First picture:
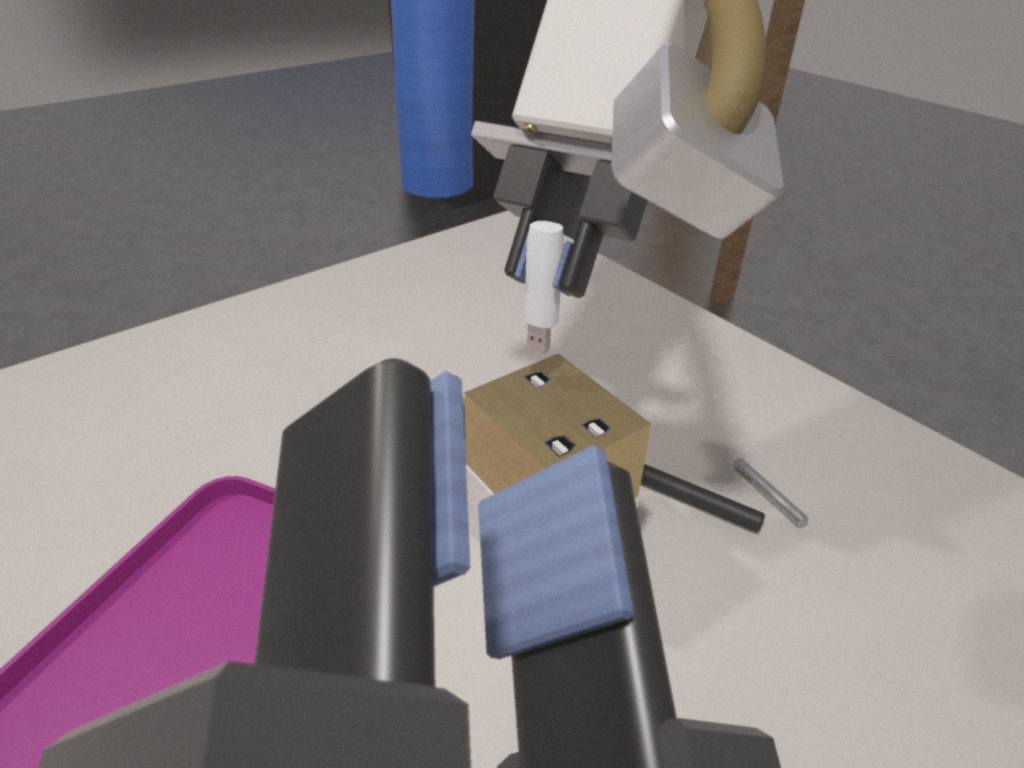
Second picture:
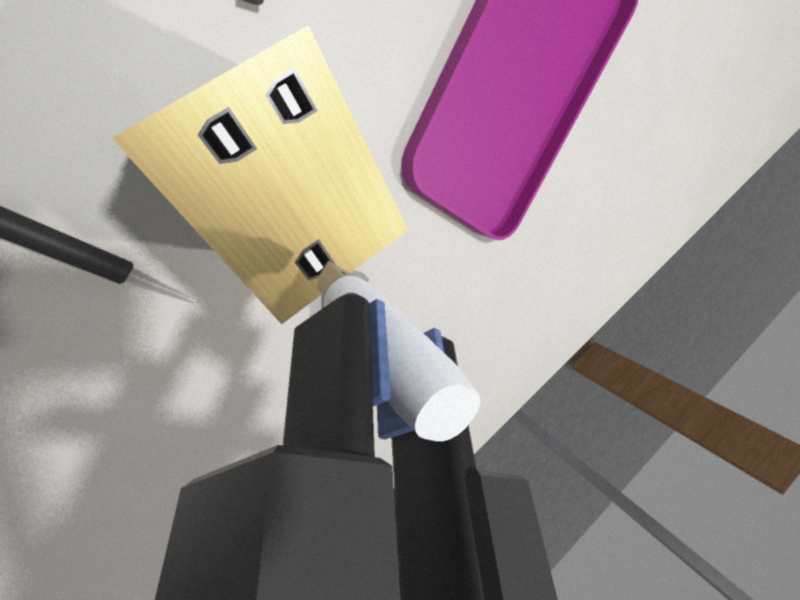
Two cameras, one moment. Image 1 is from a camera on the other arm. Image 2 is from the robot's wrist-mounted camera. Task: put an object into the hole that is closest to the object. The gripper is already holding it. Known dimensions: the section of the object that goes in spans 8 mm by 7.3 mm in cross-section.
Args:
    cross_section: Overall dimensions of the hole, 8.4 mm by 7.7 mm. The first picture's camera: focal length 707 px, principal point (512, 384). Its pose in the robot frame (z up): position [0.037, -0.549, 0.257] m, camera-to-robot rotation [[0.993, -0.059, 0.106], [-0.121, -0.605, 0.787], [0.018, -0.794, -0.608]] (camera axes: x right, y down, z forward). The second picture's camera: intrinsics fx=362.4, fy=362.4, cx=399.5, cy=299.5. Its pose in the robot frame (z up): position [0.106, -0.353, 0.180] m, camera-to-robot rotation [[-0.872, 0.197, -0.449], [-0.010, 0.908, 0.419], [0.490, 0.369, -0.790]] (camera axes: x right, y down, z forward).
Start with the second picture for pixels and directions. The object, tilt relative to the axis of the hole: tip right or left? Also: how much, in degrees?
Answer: 1 degree right

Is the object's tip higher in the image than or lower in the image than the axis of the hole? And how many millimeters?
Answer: 0 mm

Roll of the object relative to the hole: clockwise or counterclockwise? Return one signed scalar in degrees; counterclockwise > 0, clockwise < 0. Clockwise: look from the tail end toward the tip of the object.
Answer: +25

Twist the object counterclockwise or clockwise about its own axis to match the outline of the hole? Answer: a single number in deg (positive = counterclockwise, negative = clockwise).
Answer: -25

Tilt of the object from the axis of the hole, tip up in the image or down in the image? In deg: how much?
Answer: 4 degrees up

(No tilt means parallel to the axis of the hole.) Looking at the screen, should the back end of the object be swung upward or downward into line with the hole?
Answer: upward

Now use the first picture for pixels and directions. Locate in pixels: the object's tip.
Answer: (539, 347)

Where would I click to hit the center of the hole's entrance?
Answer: (537, 378)

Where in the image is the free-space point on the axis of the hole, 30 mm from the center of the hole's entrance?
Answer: (541, 316)

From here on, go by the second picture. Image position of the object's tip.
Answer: (333, 279)

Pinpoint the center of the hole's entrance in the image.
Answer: (314, 262)

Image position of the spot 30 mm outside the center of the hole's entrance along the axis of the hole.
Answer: (356, 301)

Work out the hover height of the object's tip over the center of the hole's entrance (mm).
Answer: 16

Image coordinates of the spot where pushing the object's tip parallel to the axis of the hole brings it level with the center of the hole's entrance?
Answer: (314, 262)

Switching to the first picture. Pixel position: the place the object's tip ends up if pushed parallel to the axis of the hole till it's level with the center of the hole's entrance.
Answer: (538, 378)

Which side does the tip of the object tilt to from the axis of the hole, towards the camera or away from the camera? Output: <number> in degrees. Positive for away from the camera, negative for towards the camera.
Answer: -4

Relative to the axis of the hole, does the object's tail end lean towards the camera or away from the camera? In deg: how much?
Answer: 4 degrees away
